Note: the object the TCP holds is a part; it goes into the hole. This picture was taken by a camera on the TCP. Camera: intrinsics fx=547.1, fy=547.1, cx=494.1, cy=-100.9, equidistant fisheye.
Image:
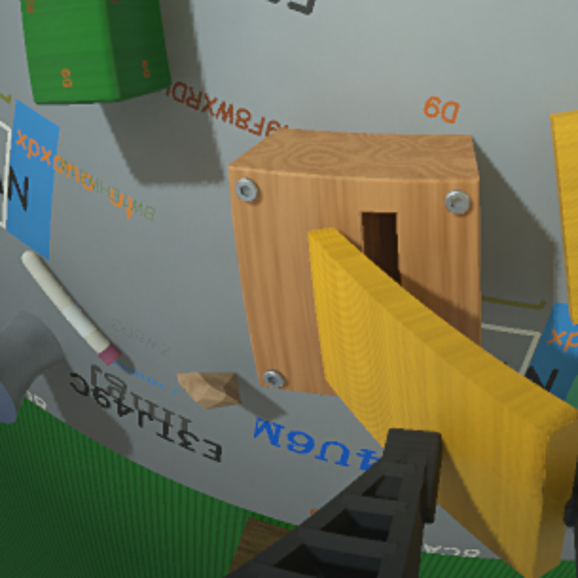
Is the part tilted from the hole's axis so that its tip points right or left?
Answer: left
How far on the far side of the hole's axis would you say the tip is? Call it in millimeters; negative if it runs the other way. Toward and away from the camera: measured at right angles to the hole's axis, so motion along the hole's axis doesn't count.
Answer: +6.6
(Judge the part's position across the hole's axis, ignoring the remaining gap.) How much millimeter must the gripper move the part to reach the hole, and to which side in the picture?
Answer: 12.9 mm to the right
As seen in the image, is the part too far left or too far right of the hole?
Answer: Too far left
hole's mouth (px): (384, 299)
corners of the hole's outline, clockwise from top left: (361, 212), (396, 214), (406, 371), (374, 370)
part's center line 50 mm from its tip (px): (441, 424)
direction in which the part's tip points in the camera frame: [-0.64, 0.11, 0.76]
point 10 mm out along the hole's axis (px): (380, 318)
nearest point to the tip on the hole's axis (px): (383, 304)
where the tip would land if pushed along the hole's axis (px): (329, 303)
